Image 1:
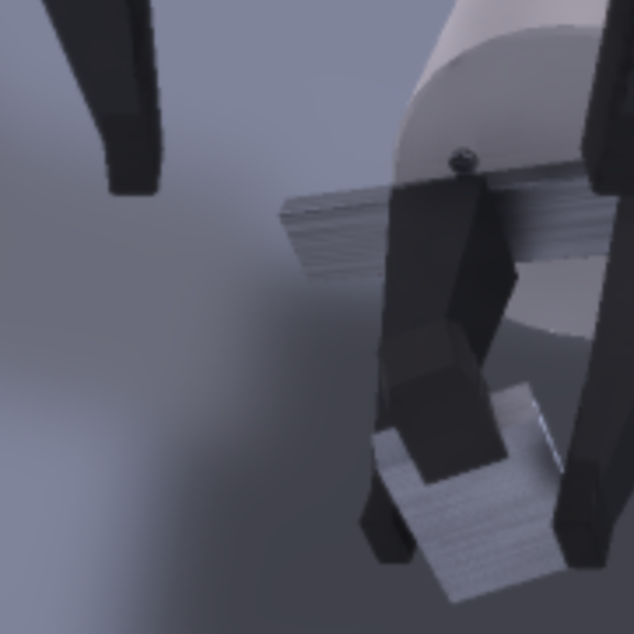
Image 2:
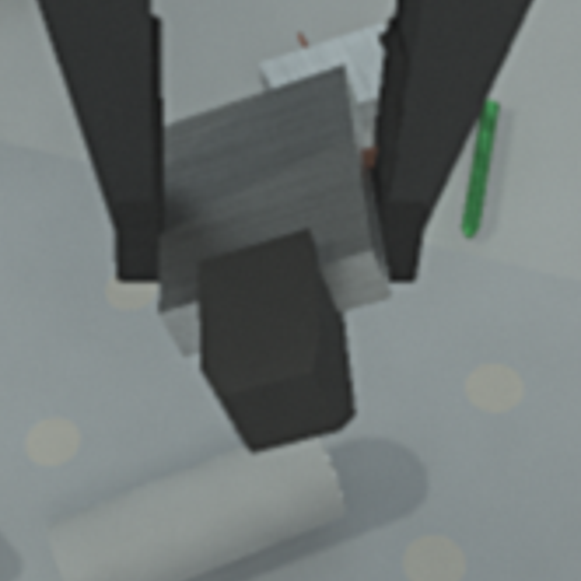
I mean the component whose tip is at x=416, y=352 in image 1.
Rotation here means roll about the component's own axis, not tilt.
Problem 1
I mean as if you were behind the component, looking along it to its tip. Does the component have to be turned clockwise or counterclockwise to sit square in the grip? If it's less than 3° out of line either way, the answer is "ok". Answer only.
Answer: Counterclockwise
